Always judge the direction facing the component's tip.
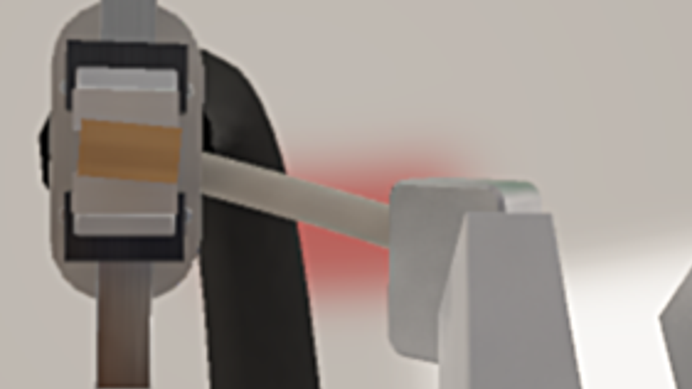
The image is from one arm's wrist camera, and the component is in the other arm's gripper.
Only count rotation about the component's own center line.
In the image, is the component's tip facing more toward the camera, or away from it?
Toward
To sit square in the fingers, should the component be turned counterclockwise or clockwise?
Counterclockwise
